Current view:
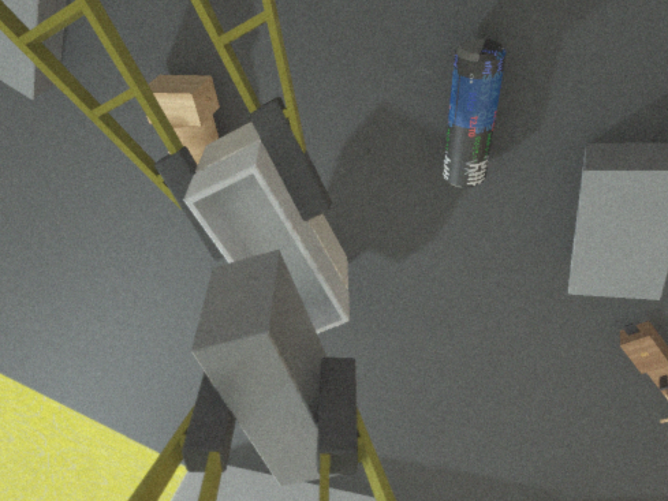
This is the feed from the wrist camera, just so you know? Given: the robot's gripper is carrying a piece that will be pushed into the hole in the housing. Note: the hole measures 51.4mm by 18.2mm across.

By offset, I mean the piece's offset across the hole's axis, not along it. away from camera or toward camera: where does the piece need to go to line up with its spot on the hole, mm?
toward camera, 9.4 mm

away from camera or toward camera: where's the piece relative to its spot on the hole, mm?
away from camera, 9.4 mm

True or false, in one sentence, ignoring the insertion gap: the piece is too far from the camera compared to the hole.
True, it is too far from the camera.

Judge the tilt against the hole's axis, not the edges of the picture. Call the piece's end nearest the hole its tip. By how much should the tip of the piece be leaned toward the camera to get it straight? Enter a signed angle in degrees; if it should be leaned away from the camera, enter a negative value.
-2°

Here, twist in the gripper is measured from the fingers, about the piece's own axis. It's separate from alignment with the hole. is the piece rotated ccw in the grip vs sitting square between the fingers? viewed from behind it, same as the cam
yes

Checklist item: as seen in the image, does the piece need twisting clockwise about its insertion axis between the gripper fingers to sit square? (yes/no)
Yes

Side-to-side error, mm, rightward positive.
4.7 mm

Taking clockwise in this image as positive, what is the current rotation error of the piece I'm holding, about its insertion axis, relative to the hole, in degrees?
+9°

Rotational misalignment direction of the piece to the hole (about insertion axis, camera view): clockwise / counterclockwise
clockwise

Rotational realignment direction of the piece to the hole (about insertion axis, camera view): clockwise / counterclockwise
counterclockwise
